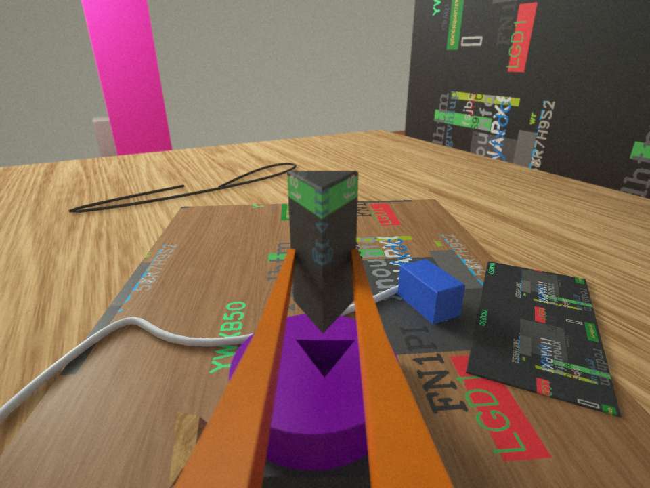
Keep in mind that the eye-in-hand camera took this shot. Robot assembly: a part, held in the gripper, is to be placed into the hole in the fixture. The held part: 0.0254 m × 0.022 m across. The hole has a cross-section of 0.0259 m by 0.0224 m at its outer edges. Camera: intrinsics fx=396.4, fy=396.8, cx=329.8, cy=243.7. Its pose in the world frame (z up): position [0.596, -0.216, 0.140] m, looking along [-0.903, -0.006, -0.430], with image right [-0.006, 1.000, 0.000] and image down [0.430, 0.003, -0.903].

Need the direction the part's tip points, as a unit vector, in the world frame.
[0.00, 0.00, -1.00]
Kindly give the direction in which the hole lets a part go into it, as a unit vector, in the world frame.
[0.00, 0.00, -1.00]
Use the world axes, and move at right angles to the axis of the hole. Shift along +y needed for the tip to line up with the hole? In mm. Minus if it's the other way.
0.5
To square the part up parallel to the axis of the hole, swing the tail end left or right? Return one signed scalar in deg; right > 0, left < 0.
0
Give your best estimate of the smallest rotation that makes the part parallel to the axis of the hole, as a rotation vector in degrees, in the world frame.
[0, 0, 0]
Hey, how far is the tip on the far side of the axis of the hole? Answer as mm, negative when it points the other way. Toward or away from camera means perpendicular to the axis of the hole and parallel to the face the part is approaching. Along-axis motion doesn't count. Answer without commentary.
0.9
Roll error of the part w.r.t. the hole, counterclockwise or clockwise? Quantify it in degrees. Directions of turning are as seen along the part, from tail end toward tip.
0°
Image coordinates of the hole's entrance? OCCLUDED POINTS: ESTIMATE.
[325, 351]
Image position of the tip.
[323, 312]
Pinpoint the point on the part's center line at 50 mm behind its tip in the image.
[322, 190]
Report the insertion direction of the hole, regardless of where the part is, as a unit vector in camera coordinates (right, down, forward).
[0.00, 0.90, 0.43]
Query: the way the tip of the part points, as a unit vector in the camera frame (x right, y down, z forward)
[0.00, 0.90, 0.43]
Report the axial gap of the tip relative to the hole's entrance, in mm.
19.2 mm
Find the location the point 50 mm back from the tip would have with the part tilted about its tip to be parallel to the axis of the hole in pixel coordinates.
[322, 190]
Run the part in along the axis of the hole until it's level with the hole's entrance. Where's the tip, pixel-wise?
[323, 350]
